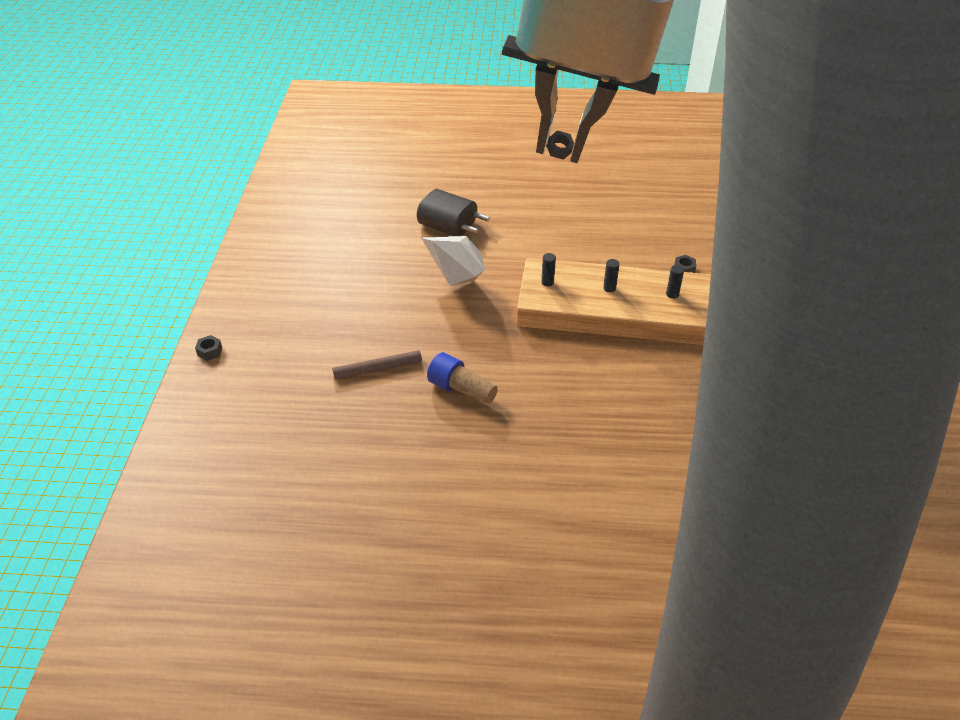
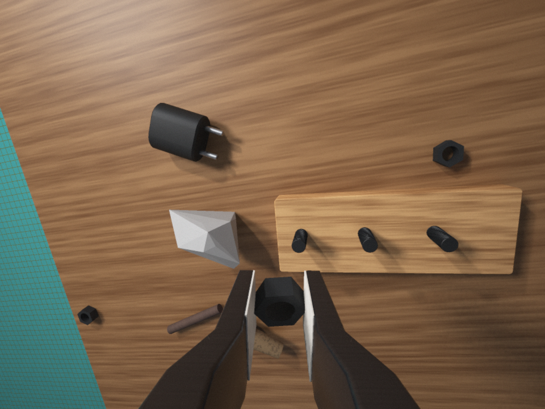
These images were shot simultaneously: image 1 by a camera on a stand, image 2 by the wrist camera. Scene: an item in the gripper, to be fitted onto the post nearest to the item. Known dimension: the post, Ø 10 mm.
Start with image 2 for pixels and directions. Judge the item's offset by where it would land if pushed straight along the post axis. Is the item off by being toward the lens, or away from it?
Toward the lens, 14.3 mm.

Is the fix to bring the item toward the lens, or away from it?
Away from the lens, 14.3 mm.

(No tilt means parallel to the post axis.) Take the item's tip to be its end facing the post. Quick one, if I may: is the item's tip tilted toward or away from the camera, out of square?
Toward

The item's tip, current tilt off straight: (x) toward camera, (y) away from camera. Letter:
x

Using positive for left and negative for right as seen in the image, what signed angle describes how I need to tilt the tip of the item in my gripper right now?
-16°

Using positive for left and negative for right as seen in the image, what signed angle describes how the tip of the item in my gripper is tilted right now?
16°

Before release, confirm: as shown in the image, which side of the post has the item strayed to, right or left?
Left

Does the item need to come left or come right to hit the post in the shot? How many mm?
Right, 3.5 mm

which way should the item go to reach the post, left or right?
right
